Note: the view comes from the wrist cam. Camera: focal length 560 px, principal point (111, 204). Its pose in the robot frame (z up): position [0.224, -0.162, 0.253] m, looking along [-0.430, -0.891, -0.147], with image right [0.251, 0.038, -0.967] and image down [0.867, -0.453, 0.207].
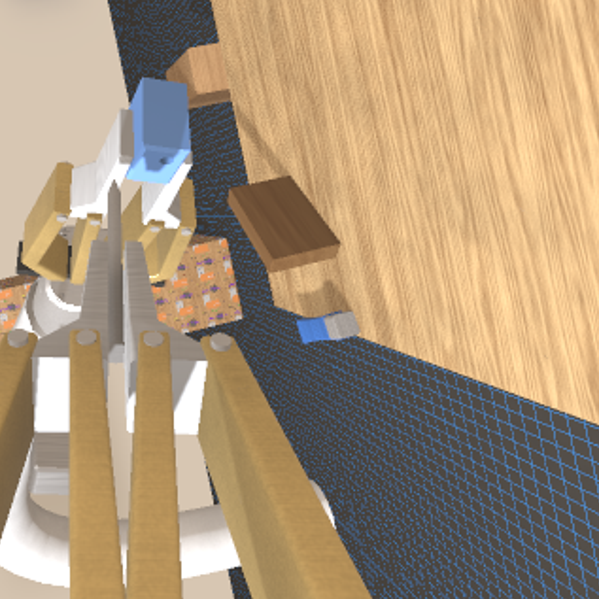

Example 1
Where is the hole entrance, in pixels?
(166, 160)

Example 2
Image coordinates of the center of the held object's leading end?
(114, 179)

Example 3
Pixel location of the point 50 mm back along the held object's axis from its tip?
(115, 294)

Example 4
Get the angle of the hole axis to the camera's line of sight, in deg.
59°

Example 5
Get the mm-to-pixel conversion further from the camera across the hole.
1.4

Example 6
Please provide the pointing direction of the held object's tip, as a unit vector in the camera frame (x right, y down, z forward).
[0.00, -0.71, 0.70]

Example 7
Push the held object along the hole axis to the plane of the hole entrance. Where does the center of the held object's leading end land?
(114, 159)

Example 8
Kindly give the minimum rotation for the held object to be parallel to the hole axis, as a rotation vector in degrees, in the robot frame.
[5, 0, -17]

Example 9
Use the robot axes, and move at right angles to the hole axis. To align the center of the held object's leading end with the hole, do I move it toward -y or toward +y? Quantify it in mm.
+y, 0.2 mm

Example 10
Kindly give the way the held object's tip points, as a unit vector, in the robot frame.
[-0.92, -0.30, -0.25]

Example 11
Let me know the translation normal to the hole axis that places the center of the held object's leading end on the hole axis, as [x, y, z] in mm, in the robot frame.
[5.1, 0.2, -18.6]

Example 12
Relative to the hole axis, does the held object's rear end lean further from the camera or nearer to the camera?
Nearer

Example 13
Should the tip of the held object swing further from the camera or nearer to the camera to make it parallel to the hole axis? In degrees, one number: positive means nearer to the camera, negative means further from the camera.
+17

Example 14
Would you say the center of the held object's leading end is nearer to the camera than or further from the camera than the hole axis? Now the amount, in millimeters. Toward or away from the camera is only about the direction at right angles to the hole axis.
Nearer, 1.5 mm
